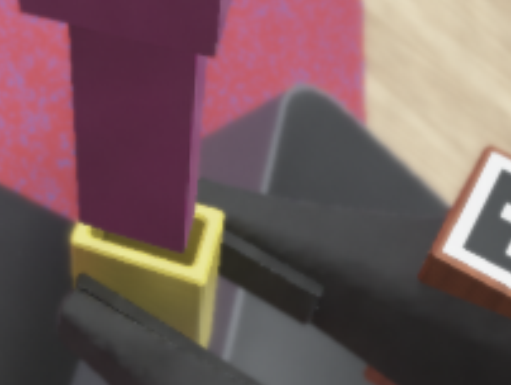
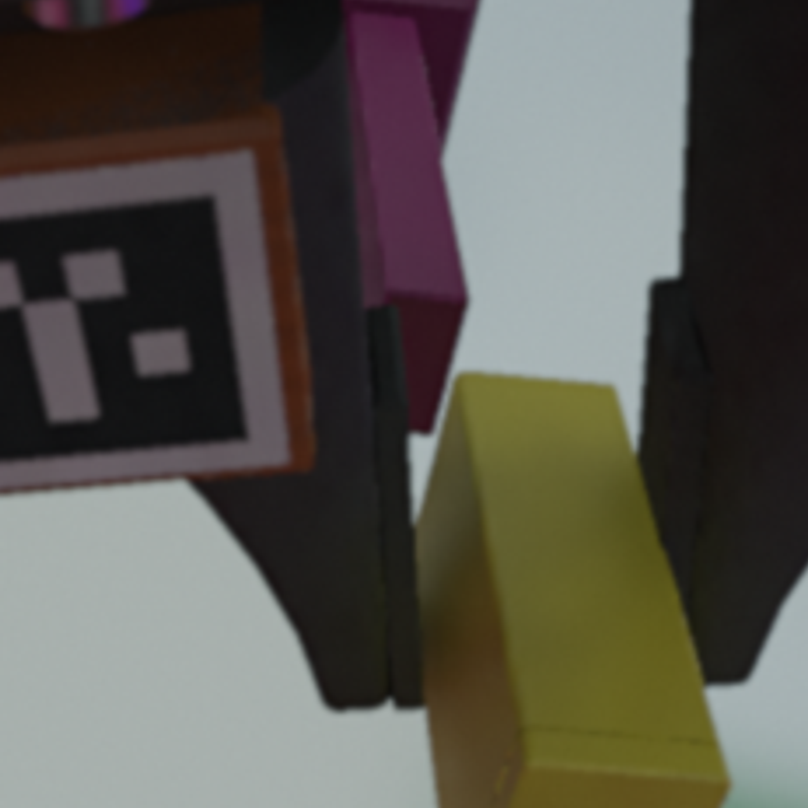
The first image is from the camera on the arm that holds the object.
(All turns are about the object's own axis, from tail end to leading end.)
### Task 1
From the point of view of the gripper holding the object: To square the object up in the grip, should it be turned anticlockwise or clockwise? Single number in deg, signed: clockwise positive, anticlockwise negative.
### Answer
-21
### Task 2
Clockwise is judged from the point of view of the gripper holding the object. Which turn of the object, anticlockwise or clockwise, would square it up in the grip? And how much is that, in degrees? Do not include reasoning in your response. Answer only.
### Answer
21 degrees anticlockwise
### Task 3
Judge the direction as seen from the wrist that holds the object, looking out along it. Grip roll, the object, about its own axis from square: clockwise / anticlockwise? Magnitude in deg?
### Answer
21 degrees clockwise
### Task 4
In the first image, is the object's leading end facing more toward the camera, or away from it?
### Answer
away
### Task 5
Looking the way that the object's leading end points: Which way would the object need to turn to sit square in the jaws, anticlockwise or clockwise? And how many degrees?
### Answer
21 degrees anticlockwise
